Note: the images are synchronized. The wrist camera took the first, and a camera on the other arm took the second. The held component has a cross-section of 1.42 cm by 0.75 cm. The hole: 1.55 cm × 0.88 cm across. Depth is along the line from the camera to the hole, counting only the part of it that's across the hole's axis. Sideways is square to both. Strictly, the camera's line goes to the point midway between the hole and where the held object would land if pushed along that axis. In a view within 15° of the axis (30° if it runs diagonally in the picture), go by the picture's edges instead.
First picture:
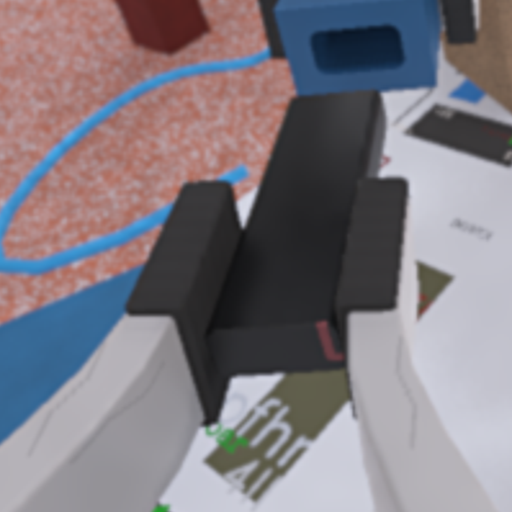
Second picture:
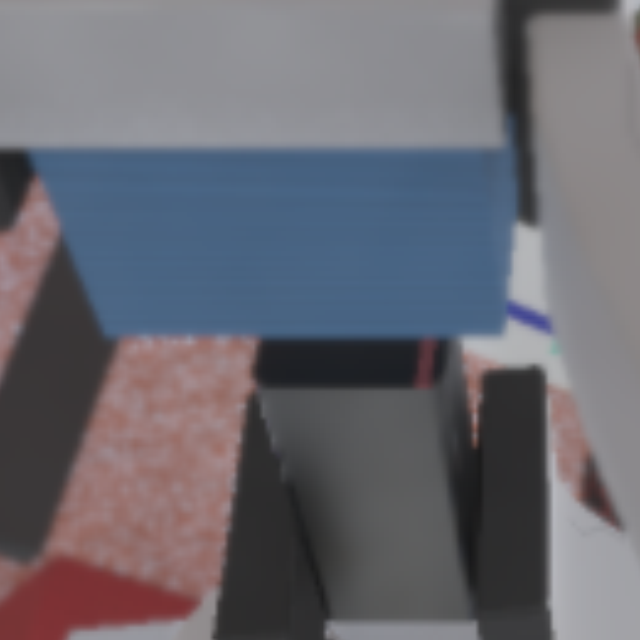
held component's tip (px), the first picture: [338, 112]
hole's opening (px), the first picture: [357, 50]
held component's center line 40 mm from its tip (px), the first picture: [282, 328]
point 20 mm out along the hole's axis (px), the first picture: [340, 119]
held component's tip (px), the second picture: [355, 333]
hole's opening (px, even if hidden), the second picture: [333, 199]
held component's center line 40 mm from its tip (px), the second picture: [405, 560]
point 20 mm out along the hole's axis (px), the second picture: [366, 348]
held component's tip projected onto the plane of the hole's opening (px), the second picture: [324, 198]
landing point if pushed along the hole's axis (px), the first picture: [354, 51]
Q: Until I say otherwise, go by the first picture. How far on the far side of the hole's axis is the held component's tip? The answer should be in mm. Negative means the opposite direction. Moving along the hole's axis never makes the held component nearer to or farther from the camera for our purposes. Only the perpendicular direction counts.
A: 0
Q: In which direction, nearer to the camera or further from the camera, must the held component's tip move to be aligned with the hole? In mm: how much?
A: 0 mm
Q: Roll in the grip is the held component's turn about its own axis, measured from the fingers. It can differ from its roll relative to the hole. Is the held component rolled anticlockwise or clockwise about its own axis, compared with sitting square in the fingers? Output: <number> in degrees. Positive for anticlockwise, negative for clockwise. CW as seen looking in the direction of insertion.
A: 5
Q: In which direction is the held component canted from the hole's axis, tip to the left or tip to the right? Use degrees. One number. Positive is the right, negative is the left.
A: 0
